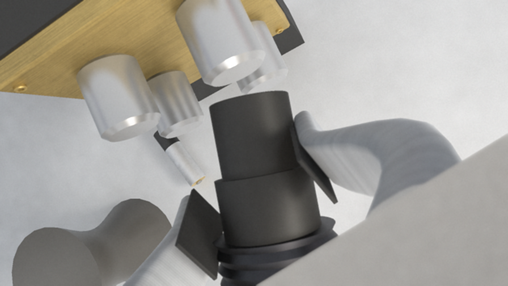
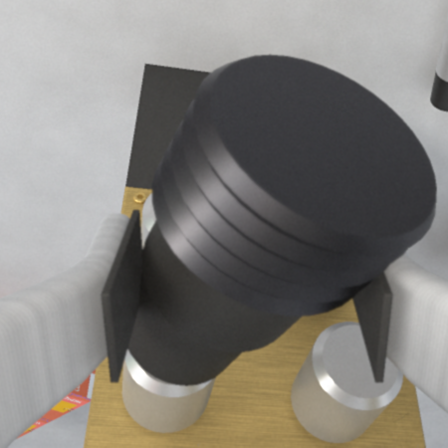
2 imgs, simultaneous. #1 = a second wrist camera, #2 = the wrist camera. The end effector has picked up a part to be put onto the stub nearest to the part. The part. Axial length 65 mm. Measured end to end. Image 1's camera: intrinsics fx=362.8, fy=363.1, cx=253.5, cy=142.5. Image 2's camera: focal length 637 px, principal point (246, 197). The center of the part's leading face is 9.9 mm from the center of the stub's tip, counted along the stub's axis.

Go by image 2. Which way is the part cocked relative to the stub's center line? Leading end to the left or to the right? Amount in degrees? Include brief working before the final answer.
Leading end at (180, 326)
50 mm back along its center line: (282, 198)
If it were straight, that would be at (208, 181)
The difference has a component of 77.3 px to the right
At about 6.11 px/mm, that's 77.3 / 6.11 = 12.7 mm
Its rear end leans asin(12.7 / 50) = 15° that way, so its leading end points to the left
=> left, 15°
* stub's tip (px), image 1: (237, 73)
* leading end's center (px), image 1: (248, 100)
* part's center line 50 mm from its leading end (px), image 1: (276, 247)
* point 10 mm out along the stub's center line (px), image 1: (249, 99)
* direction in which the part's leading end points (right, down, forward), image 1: [-0.19, -0.98, 0.02]
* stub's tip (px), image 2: (174, 345)
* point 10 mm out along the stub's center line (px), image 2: (178, 325)
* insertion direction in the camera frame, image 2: [-0.17, 0.63, 0.76]
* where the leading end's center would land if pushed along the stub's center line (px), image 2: (176, 346)
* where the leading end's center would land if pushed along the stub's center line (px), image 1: (236, 73)
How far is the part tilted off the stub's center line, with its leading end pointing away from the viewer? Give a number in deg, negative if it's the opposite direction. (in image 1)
-3
